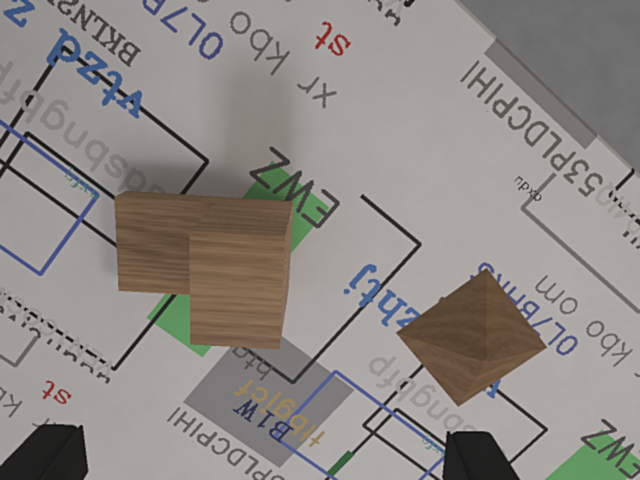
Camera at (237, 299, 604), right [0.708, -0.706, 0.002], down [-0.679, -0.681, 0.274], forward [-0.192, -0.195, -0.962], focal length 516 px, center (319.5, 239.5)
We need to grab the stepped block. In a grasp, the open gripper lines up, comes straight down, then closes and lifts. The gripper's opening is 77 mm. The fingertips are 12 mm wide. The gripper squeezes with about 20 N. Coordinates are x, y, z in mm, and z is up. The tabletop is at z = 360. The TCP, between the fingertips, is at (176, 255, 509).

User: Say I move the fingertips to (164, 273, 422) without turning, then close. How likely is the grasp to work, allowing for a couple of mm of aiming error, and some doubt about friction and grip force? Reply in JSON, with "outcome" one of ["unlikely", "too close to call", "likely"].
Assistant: {"outcome": "too close to call"}

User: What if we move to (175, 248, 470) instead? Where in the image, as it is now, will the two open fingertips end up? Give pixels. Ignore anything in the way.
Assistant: (161, 377) and (425, 382)
